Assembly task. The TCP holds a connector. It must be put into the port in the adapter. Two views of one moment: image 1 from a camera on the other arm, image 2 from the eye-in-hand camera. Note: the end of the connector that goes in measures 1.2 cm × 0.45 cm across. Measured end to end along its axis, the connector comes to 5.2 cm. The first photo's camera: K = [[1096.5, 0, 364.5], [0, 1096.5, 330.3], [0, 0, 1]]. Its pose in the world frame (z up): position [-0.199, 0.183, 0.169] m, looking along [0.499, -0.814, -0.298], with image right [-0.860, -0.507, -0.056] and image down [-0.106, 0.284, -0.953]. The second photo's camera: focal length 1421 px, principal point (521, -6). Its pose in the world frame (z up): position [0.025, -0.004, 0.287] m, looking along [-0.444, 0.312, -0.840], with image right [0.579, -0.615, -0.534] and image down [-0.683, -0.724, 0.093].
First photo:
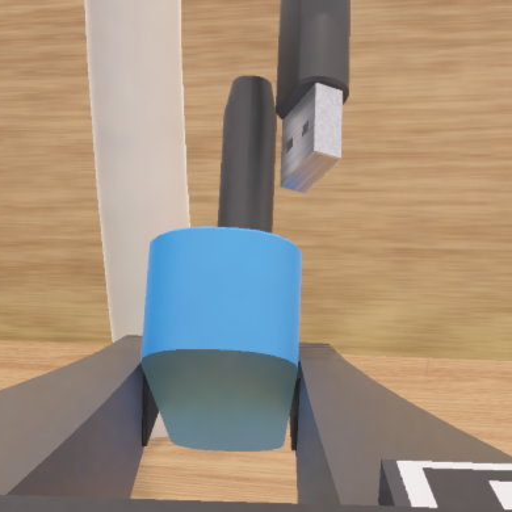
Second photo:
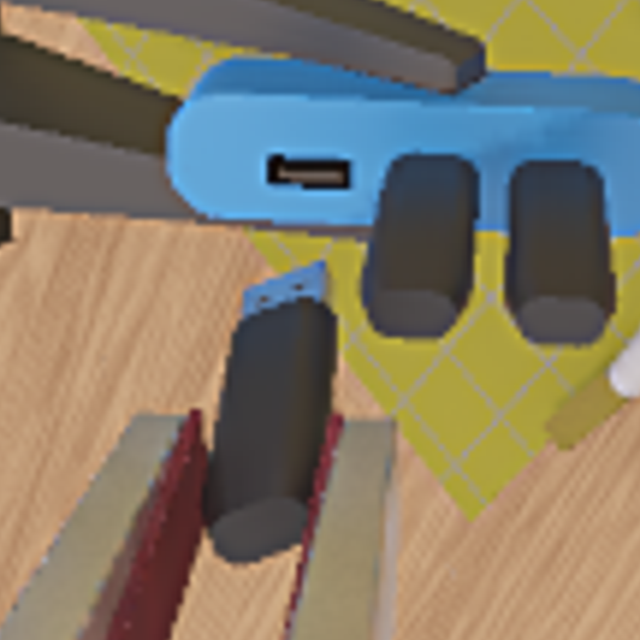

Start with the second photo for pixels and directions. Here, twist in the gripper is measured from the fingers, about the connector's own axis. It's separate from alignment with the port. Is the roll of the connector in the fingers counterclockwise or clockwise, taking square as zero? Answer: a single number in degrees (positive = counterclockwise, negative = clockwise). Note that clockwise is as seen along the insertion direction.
20.9
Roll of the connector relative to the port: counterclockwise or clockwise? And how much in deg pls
counterclockwise, 23.3°
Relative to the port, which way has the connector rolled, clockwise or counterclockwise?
counterclockwise
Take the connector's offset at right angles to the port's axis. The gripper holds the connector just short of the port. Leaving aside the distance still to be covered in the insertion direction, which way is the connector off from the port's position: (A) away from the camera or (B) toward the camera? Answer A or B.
A
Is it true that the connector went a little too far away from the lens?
Yes
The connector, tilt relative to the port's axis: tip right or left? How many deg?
left, 5.6°
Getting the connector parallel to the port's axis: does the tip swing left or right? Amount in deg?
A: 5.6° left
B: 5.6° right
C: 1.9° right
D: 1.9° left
B
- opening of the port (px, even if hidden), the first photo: (240, 279)
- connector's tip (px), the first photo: (309, 173)
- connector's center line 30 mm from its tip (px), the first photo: (314, 8)
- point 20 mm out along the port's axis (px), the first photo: (246, 152)
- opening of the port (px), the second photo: (309, 172)
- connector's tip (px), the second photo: (290, 286)
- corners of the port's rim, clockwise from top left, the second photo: (266, 154), (352, 159), (351, 190), (266, 186)
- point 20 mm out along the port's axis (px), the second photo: (287, 233)
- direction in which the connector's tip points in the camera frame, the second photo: [-0.10, -0.29, 0.95]
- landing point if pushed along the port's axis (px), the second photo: (308, 231)
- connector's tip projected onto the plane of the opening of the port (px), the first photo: (306, 282)
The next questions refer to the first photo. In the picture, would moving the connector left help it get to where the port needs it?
Yes
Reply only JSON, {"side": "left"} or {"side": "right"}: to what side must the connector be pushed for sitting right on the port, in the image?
{"side": "left"}
